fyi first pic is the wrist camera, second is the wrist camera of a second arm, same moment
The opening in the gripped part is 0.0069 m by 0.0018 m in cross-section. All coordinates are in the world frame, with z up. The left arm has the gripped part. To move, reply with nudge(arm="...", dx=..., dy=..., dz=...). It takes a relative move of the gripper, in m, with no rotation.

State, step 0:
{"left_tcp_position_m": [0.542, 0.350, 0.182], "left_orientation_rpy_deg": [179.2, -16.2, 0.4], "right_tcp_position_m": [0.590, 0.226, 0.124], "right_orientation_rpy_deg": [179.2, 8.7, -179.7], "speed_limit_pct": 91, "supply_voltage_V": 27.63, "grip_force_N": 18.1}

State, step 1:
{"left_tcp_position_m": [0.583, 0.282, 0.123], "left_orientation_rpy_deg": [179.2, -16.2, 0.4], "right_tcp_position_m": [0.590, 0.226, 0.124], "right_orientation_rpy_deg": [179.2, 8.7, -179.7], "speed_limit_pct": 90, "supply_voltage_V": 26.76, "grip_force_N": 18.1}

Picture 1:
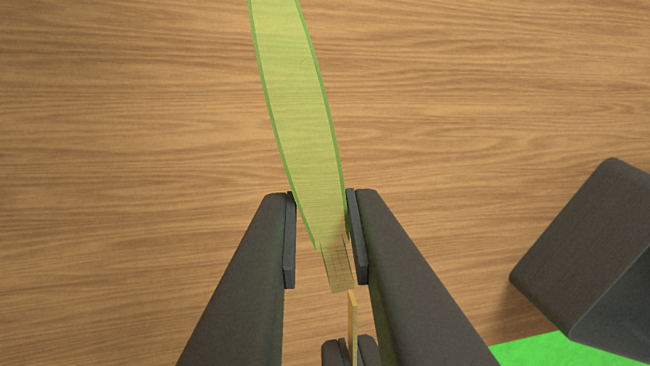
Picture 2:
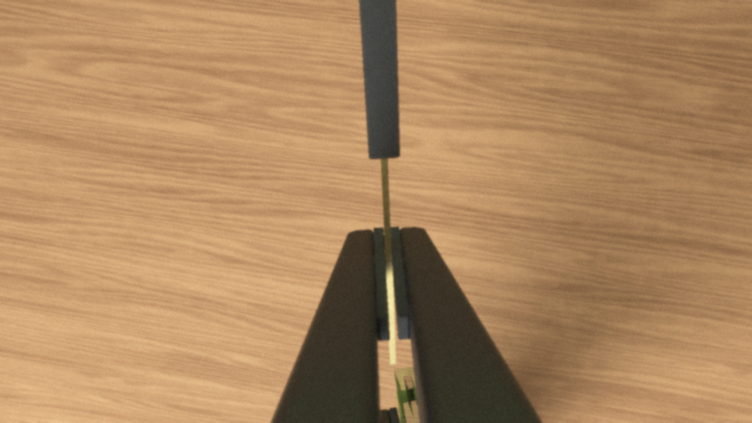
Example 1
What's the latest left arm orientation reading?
[179.2, -16.2, 0.4]
